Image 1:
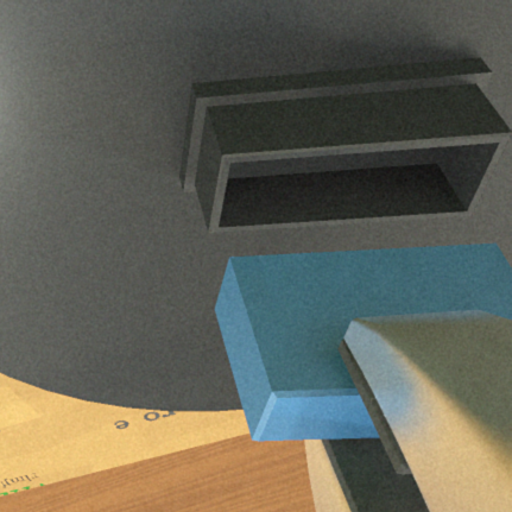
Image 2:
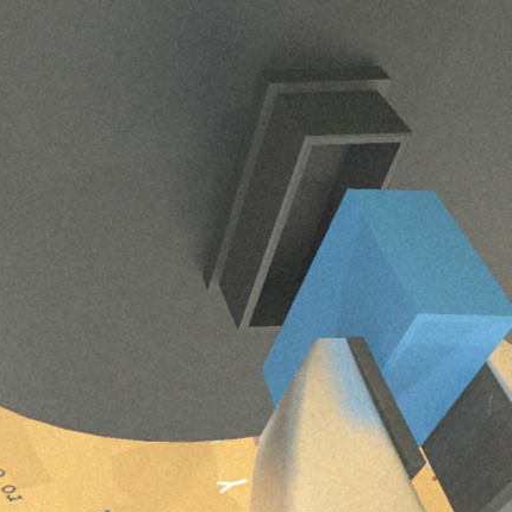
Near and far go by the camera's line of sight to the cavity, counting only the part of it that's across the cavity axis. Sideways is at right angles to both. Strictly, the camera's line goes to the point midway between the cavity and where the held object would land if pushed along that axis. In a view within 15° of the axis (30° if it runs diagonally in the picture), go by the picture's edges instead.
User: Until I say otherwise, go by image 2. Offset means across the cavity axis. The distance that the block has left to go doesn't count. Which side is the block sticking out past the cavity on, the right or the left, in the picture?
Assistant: left

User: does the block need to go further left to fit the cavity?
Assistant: no

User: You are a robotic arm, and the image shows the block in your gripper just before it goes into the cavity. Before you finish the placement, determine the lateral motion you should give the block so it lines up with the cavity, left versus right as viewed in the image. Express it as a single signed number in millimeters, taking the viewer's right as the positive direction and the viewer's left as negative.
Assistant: +1 mm

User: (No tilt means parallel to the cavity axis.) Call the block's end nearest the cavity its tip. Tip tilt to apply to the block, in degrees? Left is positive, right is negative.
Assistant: +3°

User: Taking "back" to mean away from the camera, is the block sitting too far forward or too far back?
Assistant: too far forward

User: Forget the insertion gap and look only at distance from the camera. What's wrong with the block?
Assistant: Too close to the camera.

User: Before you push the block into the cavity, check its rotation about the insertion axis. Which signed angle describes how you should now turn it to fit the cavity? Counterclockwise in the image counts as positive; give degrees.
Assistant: +2°
